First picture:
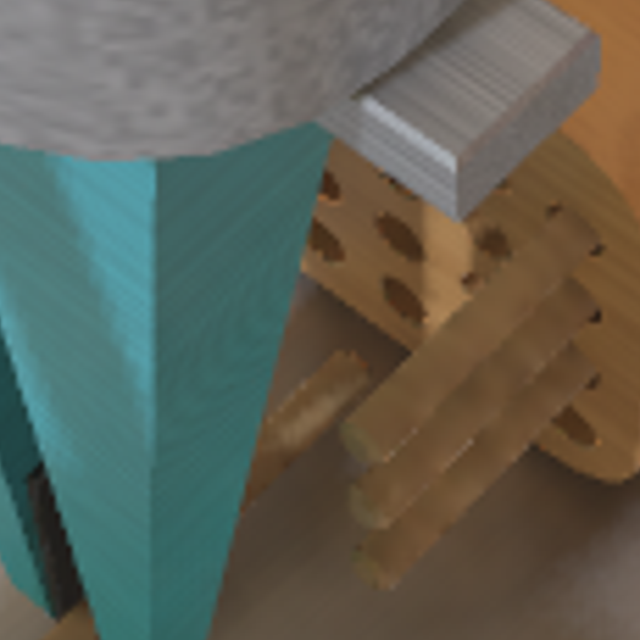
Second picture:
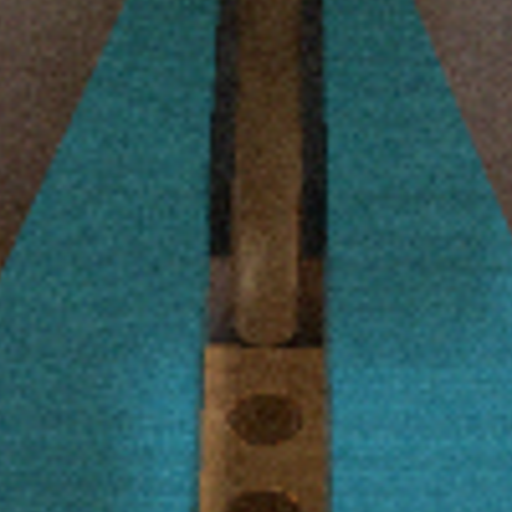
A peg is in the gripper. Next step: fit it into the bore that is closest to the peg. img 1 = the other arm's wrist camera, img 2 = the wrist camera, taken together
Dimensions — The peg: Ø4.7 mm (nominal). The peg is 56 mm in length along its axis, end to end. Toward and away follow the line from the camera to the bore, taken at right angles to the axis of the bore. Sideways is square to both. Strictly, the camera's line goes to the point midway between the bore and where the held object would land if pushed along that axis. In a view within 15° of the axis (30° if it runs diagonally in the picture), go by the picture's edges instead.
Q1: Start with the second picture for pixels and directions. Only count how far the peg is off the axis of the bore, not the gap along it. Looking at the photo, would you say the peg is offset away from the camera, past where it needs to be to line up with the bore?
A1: Yes
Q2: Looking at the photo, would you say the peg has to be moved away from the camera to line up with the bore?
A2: No
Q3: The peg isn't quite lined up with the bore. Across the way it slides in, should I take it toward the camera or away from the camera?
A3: toward
